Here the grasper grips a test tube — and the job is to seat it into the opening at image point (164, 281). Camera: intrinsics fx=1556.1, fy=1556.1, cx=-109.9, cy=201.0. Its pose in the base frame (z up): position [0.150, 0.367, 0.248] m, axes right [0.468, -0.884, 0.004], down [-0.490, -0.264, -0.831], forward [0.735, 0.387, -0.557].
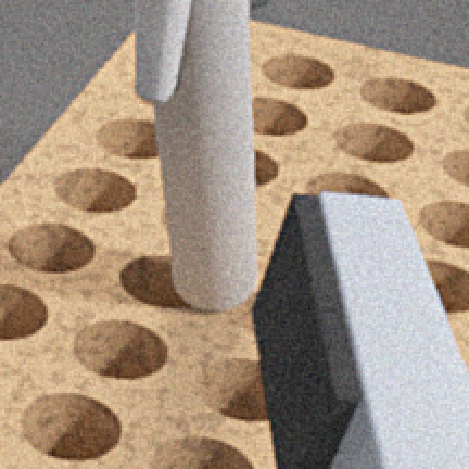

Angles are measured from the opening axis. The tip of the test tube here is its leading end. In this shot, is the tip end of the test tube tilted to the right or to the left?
It's tilted to the right.
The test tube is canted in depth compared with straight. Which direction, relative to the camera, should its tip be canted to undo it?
Toward the camera
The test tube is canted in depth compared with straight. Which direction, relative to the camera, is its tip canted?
Away from the camera
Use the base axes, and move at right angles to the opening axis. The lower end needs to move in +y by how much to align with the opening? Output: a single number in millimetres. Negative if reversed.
9.8
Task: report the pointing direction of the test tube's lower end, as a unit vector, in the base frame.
[0.39, -0.03, -0.92]
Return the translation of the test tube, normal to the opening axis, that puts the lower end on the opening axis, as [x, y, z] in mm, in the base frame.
[0.0, 9.8, 0.0]
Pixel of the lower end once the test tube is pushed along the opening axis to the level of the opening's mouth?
(212, 295)
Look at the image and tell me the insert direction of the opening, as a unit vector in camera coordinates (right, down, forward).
[0.00, 0.83, 0.56]
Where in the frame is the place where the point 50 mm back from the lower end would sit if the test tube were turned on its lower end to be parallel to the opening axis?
(249, 45)
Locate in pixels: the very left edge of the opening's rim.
(119, 274)
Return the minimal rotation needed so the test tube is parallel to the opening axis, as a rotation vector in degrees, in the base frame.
[2, 23, 0]
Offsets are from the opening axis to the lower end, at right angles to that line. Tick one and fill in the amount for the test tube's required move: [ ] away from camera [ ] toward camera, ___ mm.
Away from camera, 2.4 mm
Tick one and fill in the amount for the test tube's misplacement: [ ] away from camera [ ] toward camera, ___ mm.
Toward camera, 2.4 mm
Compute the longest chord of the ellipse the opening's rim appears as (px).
91 px
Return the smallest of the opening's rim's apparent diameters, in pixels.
53 px
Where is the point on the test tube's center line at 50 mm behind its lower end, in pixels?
(202, 115)
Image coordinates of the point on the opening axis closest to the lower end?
(166, 263)
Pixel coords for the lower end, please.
(215, 277)
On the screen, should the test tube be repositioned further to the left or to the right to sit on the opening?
It should be repositioned further to the left.
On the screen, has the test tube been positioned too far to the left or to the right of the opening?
It has been positioned too far to the right.
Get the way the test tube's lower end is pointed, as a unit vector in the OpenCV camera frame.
[0.21, 0.58, 0.79]
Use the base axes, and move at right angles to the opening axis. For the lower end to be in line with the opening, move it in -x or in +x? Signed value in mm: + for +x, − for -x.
0.0
